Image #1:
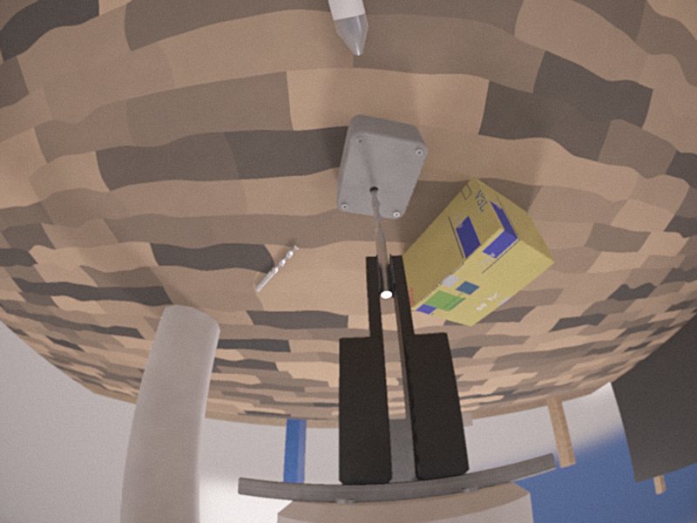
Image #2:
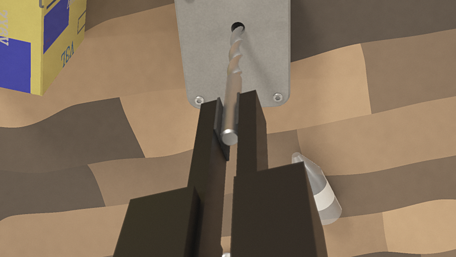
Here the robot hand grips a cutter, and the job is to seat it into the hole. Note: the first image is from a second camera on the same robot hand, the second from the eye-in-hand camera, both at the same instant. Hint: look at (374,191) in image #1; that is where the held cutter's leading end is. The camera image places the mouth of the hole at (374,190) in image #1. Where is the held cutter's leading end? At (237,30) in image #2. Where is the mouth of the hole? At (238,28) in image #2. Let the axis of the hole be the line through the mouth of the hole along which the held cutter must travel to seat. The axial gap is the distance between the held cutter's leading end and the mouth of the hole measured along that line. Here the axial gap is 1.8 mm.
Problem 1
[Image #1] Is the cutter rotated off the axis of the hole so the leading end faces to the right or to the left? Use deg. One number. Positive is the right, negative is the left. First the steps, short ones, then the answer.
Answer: Leading end at (374,191)
50 mm back along its center line: (381,251)
If it were straight, that would be at (381,251)
The difference has a component of 0.0 px to the right
At about 2.06 px/mm, that's 0.0 / 2.06 = 0.0 mm
Its back end leans asin(0.0 / 50) = 0° that way
=> 0
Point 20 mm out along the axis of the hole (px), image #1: (376,210)
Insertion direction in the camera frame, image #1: [-0.01, -0.74, 0.67]
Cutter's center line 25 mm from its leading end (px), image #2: (235,57)
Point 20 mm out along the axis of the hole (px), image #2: (236,49)
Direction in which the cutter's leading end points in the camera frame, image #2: [0.04, -0.55, 0.84]
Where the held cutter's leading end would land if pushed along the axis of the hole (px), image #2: (237,28)
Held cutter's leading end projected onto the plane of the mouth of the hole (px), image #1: (374,190)
